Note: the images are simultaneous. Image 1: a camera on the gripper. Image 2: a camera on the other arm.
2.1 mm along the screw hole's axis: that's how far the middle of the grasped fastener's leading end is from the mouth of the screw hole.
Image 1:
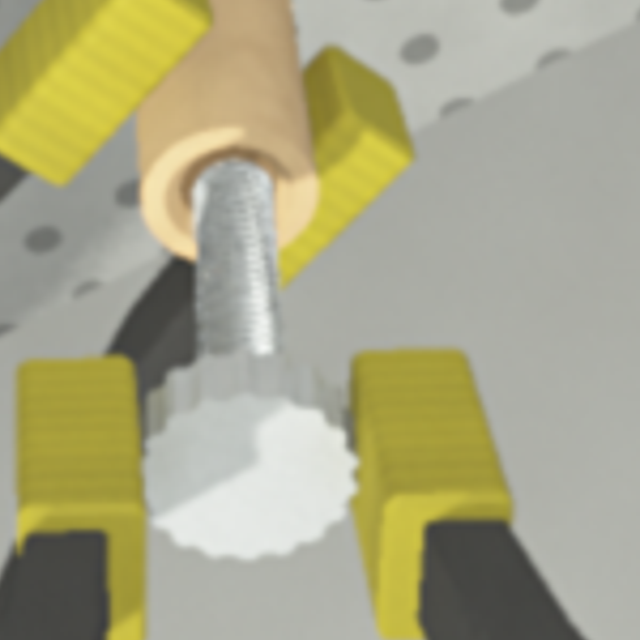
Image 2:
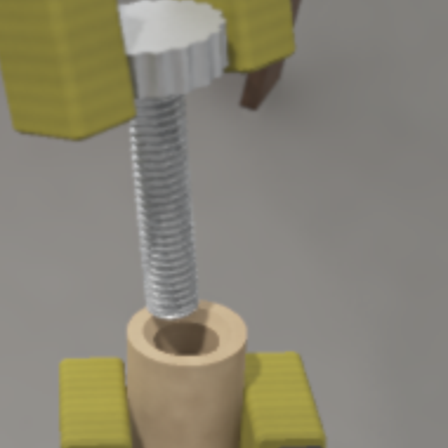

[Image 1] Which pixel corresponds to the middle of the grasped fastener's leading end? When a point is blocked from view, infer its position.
[233, 190]
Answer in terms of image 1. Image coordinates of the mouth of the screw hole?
[229, 197]
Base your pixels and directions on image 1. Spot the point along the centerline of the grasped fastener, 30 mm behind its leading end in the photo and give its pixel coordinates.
[245, 463]
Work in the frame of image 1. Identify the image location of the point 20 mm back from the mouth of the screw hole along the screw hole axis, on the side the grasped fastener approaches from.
[249, 386]
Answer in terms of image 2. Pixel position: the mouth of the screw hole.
[187, 331]
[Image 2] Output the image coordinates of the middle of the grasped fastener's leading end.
[172, 306]
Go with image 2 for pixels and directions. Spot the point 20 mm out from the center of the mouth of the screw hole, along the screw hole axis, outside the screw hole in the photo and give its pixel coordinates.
[192, 165]
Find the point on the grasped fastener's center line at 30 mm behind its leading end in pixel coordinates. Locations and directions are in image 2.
[151, 40]
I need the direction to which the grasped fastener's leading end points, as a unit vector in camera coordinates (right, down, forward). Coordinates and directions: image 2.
[0.10, 0.78, 0.61]
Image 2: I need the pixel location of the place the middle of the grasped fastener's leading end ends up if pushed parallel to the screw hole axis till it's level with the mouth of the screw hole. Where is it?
[172, 322]
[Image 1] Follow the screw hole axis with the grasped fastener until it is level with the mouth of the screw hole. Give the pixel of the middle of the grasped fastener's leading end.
[231, 172]
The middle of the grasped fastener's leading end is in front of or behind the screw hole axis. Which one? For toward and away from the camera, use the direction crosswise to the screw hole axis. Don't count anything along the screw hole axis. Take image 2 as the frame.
behind
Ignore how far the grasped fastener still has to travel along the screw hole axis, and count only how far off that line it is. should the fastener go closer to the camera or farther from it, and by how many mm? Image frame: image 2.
closer to the camera, 1.7 mm
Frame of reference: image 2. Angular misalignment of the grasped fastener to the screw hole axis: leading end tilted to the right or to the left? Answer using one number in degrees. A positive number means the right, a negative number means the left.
5.1
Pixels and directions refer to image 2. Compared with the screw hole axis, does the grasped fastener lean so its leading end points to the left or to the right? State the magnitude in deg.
right, 5.1 deg
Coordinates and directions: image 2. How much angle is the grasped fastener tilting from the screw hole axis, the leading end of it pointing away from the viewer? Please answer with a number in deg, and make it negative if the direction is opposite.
-1.4
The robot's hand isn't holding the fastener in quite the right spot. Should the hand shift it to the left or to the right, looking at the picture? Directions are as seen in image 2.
It should shift it to the right.
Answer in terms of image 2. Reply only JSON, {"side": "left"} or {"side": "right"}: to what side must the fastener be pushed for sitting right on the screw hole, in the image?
{"side": "right"}
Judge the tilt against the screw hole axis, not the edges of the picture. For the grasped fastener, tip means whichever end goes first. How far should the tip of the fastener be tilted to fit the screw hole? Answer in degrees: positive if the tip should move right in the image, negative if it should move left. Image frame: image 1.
-2.1°
